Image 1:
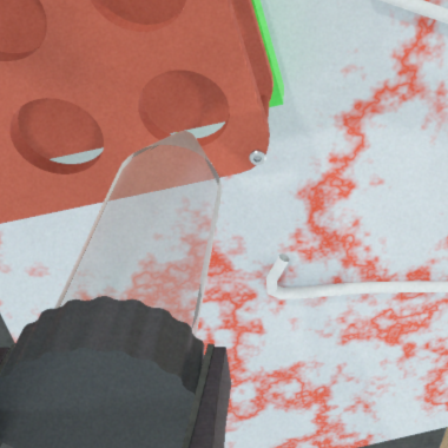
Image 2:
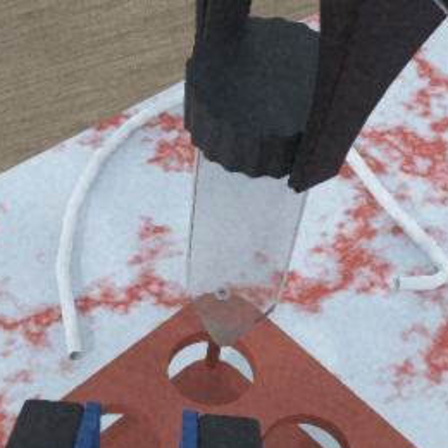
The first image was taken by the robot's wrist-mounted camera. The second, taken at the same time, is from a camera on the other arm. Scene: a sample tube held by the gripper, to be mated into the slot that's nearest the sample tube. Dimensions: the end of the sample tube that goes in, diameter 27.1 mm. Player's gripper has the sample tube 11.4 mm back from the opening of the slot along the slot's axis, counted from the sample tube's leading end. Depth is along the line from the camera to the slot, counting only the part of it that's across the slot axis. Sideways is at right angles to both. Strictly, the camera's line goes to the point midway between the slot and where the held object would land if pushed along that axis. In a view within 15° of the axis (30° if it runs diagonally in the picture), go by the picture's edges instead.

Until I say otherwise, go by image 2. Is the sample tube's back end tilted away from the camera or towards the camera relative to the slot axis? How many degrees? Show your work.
If it were straight, the sample tube would be seen about 36° from end-on
It's seen about 36° from end-on
Its back end leans 36 - 36 = 0°
=> 0°
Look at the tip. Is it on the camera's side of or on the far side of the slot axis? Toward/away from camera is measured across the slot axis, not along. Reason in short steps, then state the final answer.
Image 2: tip at (224, 337), slot at (211, 367)
Image 1: tip at (184, 140), slot at (184, 110)
Let g be the gap along the axis, d the offset away from image 2's camera, and s the offset to the right in image 2
s ≈ 2.2 mm
In image 2 it looks 9.4 mm out along the axis: 0.55 g + 0.83 d - 0.01 s = 9.4
In image 1 it looks 2.9 mm across the axis (right is positive): 0.95 d - 0.3 s = 2.9
Solving: g = 11.5 mm, d = 3.7 mm
=> Far side
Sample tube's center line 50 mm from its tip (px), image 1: (148, 255)
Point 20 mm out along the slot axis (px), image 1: (172, 144)
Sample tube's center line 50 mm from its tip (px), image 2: (245, 217)
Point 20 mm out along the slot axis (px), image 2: (217, 329)
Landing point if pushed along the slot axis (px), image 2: (220, 358)
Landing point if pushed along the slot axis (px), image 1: (190, 122)
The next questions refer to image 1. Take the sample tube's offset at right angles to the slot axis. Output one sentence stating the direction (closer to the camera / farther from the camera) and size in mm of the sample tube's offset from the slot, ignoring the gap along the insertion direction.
The sample tube is 3.3 mm farther from the camera.
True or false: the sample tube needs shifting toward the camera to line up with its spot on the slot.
True
